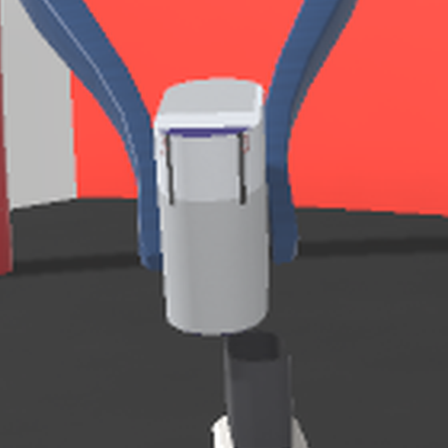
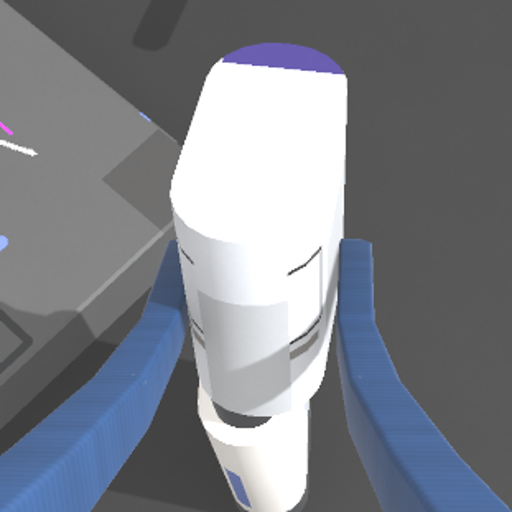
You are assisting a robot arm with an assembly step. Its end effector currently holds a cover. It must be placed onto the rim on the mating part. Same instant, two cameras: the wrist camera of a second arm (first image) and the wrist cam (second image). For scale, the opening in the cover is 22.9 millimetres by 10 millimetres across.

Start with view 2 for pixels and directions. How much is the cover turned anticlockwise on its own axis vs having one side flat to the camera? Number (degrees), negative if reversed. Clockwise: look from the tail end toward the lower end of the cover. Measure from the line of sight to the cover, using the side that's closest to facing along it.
-13
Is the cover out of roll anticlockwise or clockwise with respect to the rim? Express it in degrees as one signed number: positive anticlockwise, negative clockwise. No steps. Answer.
-7
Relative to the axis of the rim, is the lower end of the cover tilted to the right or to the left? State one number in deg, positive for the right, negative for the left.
-4
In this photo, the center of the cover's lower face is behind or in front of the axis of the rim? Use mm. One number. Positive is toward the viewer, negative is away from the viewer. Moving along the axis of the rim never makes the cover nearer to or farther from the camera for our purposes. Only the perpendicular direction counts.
4
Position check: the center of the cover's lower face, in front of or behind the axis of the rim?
In front
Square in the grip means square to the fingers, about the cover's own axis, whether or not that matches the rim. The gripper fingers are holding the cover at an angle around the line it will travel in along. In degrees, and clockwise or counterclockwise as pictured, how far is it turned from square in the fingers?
7 degrees, clockwise
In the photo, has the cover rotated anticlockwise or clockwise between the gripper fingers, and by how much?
It has rotated 7° clockwise between the fingers.
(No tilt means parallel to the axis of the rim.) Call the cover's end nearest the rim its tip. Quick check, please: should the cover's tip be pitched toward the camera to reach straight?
No
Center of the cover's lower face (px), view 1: [219, 293]
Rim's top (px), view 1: [255, 345]
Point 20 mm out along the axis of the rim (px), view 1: [250, 204]
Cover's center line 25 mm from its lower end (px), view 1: [211, 125]
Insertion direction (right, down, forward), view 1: [0.03, 0.95, 0.30]
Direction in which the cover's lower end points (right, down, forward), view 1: [0.02, 0.84, 0.54]
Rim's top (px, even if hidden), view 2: [239, 311]
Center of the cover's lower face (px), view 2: [273, 316]
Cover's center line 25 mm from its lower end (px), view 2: [264, 155]
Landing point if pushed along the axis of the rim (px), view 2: [276, 338]
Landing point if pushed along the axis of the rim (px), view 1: [222, 342]
